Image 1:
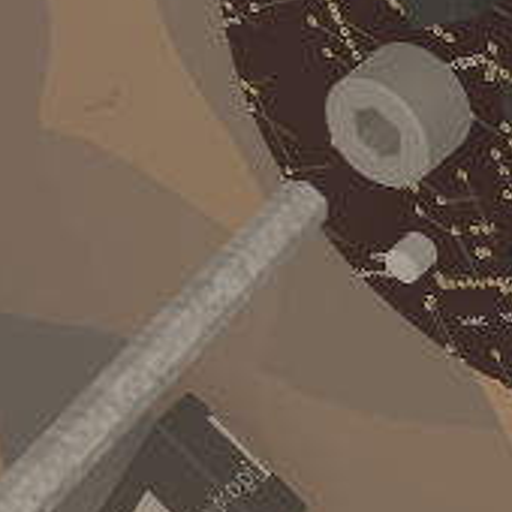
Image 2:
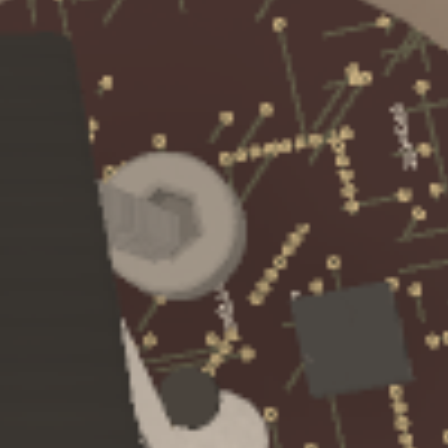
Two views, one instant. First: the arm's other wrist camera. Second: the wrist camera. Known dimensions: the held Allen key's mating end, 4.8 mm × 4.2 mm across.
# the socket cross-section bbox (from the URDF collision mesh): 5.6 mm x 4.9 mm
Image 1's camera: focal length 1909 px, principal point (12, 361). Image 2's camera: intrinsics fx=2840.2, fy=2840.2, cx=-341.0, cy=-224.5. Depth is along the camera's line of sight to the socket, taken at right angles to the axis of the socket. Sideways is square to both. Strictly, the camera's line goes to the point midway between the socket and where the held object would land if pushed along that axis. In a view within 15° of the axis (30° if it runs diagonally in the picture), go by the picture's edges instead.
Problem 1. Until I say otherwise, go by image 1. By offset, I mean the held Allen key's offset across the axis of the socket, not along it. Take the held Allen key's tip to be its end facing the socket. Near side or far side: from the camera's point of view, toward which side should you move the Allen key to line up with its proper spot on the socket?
Far side
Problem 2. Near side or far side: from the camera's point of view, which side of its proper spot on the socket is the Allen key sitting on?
Near side
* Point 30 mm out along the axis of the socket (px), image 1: (156, 319)
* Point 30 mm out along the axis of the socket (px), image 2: (101, 171)
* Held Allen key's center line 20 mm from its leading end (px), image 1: (168, 344)
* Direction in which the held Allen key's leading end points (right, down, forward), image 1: [0.65, -0.65, 0.40]
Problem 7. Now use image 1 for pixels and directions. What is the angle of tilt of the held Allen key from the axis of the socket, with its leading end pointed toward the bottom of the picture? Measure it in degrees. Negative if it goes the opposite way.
-5
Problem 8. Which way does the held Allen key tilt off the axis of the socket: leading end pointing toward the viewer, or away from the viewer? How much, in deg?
2 degrees toward
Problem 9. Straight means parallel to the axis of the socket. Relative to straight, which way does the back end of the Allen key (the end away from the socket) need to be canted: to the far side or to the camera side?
Camera side
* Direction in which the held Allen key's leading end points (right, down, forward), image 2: [0.41, 0.24, 0.88]
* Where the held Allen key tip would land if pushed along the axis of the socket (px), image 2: (177, 249)
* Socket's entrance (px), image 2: (164, 220)
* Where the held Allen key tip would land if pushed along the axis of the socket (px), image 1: (390, 127)
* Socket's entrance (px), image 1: (373, 135)
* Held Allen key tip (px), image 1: (308, 197)
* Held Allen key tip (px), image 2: (154, 233)
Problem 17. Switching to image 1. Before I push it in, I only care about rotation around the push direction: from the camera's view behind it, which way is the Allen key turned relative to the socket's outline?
Clockwise
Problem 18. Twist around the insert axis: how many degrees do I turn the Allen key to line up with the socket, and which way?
8°, counterclockwise
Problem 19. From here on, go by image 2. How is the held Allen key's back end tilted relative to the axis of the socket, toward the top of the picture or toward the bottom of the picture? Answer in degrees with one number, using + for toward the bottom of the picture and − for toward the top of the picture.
1
